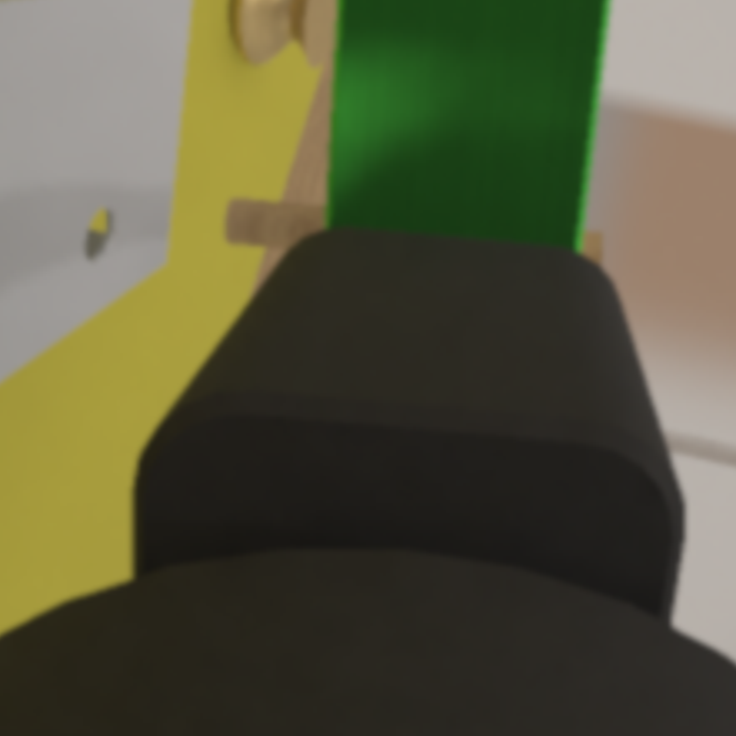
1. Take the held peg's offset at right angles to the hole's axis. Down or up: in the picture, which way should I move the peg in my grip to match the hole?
down
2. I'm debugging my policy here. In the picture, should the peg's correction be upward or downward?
Downward
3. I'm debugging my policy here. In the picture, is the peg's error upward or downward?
Upward
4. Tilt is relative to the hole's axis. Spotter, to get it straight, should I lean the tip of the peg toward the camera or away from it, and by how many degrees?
Away from the camera, 4°
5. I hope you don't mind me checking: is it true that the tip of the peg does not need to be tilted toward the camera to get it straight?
Yes
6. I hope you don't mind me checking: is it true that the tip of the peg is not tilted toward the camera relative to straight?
No
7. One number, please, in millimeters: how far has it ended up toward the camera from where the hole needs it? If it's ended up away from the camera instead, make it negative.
-16.9 mm
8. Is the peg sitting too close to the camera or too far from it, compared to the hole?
Too far
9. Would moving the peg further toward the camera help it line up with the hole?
Yes
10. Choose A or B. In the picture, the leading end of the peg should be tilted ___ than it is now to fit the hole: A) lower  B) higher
B
